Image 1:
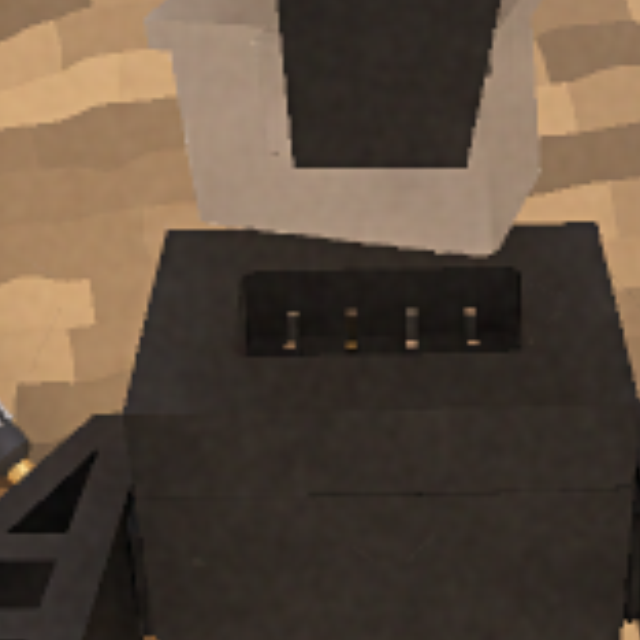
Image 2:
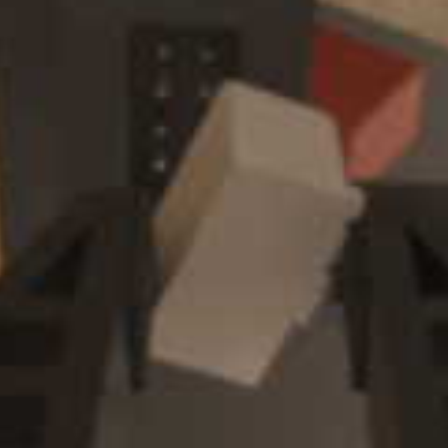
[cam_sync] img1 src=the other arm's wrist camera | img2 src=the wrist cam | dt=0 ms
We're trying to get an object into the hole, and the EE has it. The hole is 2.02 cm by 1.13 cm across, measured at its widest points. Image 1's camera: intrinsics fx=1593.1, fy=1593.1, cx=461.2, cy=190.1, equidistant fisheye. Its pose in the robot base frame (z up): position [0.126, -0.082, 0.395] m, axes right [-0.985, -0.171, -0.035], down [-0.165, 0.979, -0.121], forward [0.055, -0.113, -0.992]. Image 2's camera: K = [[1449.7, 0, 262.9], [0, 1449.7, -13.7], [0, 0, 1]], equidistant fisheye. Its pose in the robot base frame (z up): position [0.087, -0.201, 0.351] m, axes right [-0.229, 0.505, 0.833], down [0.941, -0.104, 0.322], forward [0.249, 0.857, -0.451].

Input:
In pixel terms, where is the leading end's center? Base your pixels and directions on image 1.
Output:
[370, 197]
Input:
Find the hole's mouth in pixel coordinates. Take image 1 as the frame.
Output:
[380, 310]
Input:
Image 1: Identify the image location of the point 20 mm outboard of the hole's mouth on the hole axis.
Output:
[373, 42]
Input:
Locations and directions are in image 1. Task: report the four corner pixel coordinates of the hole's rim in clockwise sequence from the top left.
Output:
[242, 271], [519, 265], [532, 351], [229, 357]
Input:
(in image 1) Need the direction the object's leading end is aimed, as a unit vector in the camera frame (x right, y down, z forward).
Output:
[0.07, 0.86, 0.51]
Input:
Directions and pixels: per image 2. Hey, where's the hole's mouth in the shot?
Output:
[183, 118]
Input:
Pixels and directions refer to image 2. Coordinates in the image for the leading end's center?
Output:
[235, 182]
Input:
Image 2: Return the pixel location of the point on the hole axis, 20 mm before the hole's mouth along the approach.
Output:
[179, 226]
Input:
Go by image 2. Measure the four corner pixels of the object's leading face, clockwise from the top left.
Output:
[225, 76], [336, 116], [244, 278], [138, 245]
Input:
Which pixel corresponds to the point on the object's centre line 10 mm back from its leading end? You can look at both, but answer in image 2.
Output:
[242, 248]
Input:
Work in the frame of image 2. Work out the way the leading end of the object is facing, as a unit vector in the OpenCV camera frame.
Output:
[-0.08, -0.45, 0.89]
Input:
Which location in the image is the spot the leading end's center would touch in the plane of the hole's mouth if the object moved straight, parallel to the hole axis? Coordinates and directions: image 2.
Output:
[233, 123]
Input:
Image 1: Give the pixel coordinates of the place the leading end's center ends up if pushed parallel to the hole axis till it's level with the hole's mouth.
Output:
[375, 349]
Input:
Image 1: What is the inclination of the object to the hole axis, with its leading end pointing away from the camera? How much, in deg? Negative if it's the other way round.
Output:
2.8
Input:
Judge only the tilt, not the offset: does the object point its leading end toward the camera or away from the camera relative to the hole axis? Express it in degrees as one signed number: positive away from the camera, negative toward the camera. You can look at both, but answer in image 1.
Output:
2.8
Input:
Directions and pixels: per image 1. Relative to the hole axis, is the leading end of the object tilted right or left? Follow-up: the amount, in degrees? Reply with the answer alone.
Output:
4.4° right
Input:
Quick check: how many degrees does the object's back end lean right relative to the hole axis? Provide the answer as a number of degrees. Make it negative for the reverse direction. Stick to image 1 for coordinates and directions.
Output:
-4.4
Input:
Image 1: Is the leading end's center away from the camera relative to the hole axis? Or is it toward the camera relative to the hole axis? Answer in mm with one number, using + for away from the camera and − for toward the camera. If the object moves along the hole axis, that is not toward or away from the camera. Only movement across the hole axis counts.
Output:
-5
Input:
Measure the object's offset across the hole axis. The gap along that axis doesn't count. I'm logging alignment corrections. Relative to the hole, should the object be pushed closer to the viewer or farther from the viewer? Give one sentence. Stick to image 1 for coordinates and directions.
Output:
It should be pushed farther from the viewer.
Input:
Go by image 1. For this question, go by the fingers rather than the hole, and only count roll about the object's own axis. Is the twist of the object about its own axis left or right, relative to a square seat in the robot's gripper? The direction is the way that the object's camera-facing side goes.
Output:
left
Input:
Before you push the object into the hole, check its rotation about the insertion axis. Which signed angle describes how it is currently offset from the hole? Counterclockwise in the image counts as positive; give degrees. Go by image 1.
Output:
-20.7°
